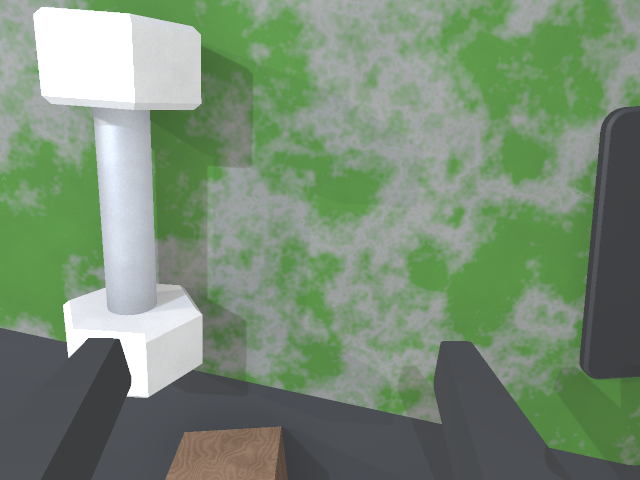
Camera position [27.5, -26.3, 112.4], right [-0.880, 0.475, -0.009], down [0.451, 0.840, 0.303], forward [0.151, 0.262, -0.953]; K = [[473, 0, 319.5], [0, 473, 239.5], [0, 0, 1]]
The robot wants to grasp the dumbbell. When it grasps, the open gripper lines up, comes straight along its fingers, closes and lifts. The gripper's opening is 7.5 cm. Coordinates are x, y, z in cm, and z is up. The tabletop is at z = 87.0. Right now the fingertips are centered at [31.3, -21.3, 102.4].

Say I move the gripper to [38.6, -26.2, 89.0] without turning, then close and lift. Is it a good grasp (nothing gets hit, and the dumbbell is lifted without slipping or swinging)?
Yes
